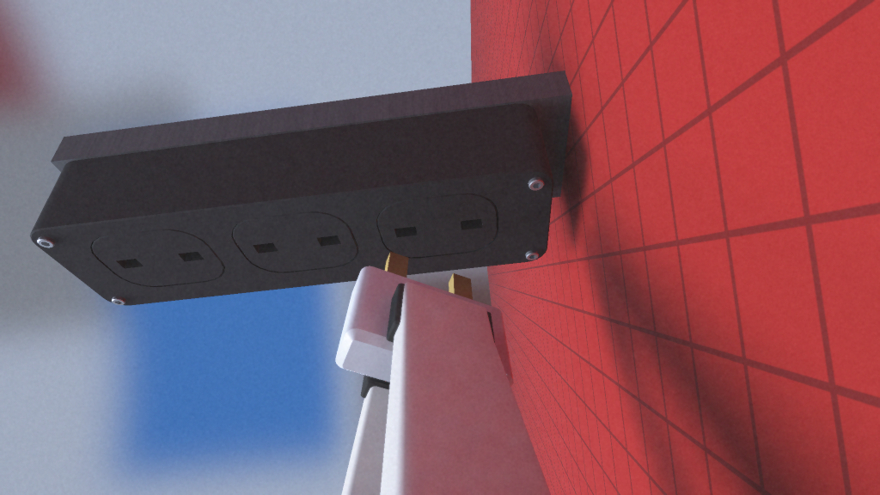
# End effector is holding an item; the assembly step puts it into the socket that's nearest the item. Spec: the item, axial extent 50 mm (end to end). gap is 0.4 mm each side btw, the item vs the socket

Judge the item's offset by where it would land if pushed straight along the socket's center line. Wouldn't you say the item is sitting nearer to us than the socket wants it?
No
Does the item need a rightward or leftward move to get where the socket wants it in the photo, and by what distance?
Rightward, 4.0 mm
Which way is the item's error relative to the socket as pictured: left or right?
Left
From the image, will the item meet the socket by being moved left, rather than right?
No
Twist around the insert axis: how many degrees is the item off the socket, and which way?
29°, clockwise
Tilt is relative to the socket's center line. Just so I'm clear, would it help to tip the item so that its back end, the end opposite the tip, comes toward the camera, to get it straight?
No
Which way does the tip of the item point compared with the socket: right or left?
Right
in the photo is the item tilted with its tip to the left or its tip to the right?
right
